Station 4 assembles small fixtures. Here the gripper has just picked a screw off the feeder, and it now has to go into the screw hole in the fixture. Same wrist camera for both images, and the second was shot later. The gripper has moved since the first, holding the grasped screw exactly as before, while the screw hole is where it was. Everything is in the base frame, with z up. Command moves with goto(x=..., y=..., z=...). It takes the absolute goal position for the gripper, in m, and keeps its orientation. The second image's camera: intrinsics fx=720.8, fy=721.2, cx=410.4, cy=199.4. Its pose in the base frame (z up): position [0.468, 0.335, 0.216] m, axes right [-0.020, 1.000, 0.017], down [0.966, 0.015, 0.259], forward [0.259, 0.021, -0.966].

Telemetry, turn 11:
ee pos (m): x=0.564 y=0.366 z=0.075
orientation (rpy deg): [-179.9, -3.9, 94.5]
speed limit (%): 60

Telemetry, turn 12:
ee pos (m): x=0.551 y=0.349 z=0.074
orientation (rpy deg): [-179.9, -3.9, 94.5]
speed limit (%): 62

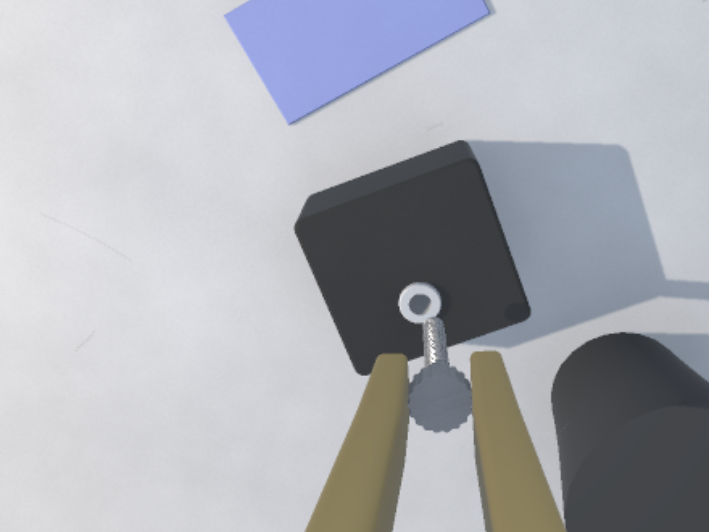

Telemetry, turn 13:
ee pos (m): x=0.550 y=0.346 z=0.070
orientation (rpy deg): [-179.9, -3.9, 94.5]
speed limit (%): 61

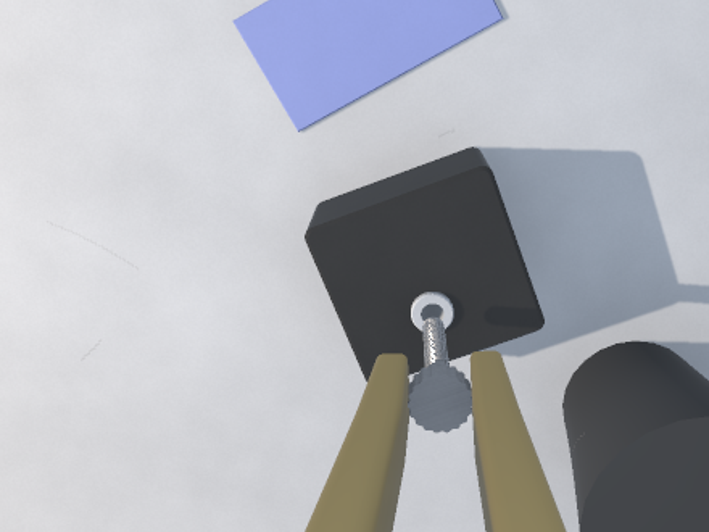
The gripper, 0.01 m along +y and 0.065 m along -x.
goto(x=0.485, y=0.356, z=0.070)

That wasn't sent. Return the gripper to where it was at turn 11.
goto(x=0.564, y=0.366, z=0.075)
